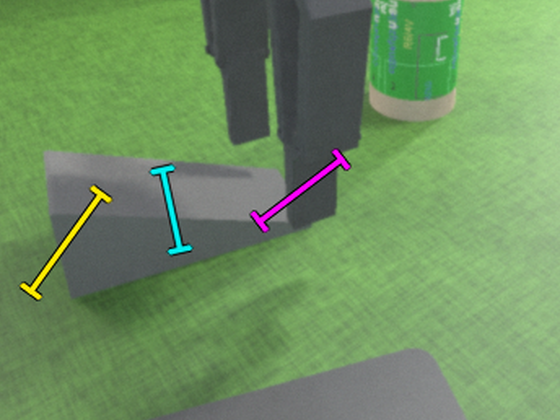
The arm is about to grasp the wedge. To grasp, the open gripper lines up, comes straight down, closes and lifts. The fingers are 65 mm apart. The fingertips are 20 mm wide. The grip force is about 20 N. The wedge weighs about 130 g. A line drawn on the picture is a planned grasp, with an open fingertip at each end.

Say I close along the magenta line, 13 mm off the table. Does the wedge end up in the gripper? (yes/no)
no
